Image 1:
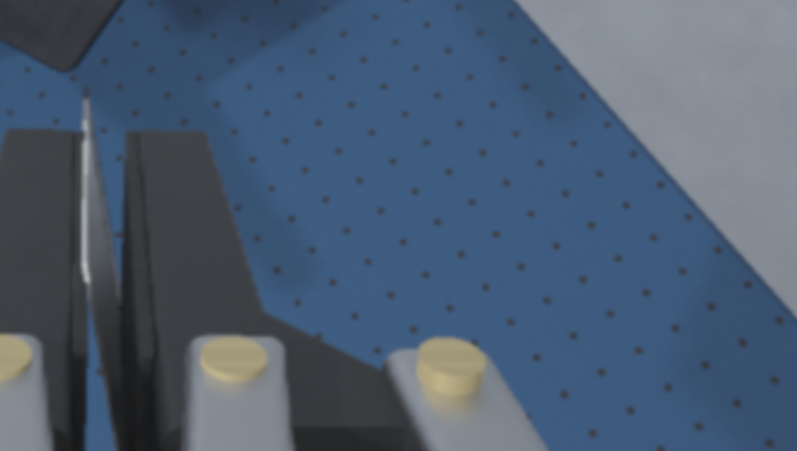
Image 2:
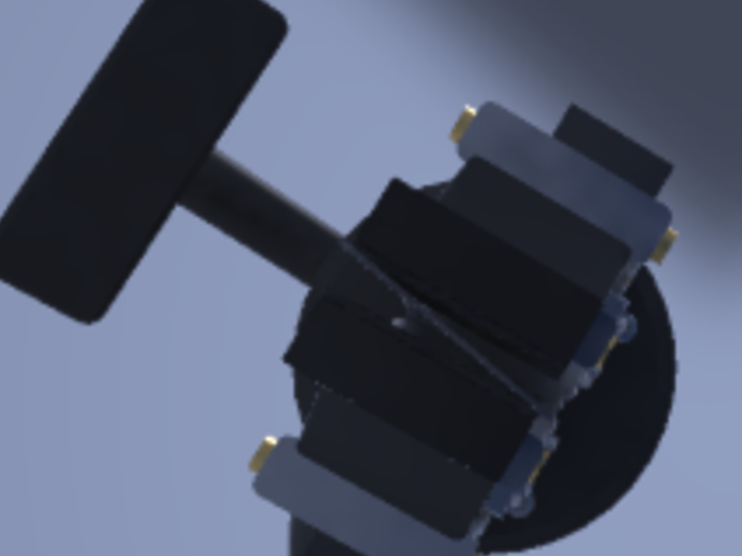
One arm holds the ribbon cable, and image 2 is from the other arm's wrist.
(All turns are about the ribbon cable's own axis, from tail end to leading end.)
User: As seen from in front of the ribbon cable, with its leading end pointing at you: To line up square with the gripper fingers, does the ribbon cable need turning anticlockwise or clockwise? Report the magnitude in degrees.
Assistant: 10° anticlockwise
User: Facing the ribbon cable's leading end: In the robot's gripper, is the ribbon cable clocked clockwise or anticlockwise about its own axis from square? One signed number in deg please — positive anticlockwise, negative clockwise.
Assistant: -10
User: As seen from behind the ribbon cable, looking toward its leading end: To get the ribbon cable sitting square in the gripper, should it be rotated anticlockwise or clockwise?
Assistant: Clockwise
